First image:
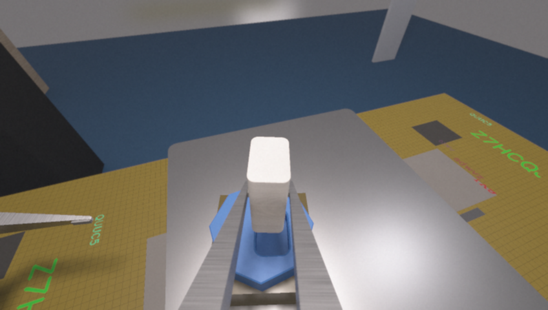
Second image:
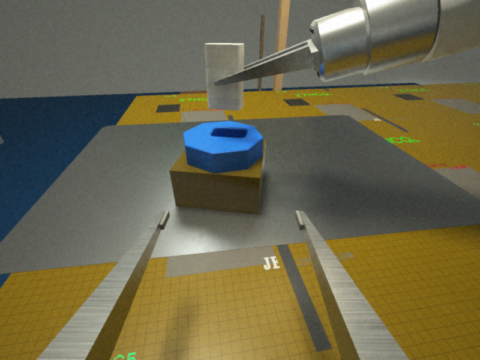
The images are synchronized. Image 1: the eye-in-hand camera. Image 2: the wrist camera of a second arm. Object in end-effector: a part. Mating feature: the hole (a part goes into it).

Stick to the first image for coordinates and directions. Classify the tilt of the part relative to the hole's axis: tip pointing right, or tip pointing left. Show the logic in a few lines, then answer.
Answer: Tip at [268, 210]
50 mm back along its center line: [268, 176]
If it were straight, that would be at [266, 176]
The difference has a component of 2.3 px right
At about 1.33 px/mm, that's 2.3 / 1.33 = 1.7 mm
Its back end leans asin(1.7 / 50) = 2° that way, so its tip points left
So: Left
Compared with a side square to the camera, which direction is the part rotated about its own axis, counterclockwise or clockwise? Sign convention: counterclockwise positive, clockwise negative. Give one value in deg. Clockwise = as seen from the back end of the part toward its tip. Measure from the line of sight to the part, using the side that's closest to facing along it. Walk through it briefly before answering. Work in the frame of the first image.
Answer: Across its tip, its midline runs from [253, 210] to [283, 210]
Square to the camera, that would run from [253, 210] to [283, 210]
So it's rolled about 0°
So: 0
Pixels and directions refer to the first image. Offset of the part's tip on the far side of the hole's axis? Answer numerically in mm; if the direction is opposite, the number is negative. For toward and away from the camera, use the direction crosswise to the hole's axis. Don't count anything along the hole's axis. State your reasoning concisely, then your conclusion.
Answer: The first image: tip at [268, 210], hole at [271, 230]
The second image: tip at [225, 106], hole at [229, 131]
Let g be the gap along the axis, d the offset away from the first image's camera, and s the offset to the right in the first image
s ≈ -3.0 mm
In the first image it looks 17.6 mm out along the axis: 0.42 g + 0.91 d + 0.01 s = 17.6
In the second image it looks 31.7 mm out along the axis: 0.93 g + 0.07 d + 0.37 s = 31.7
Solving: g = 35.0 mm, d = 3.2 mm
So: 3.2
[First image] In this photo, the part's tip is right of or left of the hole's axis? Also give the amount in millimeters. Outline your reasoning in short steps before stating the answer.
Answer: Tip at [268, 210], hole at [271, 230]
Gap along the axis ≈ 35.2 mm
Pushed straight in, it lands at [268, 227]
Its miss has a component of 2.9 px left
Scale that way ≈ 0.97 px/mm
Offset = 2.9 / 0.97 = 3.0 mm
So: 3.0 mm left
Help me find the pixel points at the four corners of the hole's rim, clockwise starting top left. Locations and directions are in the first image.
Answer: [256, 210], [286, 209], [289, 254], [254, 255]
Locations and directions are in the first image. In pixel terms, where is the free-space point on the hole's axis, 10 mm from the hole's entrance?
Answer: [271, 226]
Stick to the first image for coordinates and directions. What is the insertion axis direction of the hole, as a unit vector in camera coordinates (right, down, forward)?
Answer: [0.00, 0.70, 0.72]
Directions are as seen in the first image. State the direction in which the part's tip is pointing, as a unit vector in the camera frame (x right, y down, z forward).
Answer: [-0.03, 0.70, 0.72]
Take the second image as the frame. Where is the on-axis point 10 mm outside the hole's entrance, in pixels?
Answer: [229, 124]
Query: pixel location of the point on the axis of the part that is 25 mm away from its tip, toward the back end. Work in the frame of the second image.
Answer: [225, 86]
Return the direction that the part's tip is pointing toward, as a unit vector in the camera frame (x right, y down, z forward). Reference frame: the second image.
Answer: [-0.01, 0.85, 0.52]
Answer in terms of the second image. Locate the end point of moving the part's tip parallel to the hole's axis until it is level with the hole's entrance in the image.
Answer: [226, 132]
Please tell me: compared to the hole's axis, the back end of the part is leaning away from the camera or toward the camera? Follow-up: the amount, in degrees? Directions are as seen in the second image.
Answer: 2 degrees away
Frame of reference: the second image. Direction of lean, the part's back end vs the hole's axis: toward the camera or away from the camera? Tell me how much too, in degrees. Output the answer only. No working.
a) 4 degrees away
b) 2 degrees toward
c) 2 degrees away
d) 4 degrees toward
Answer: c
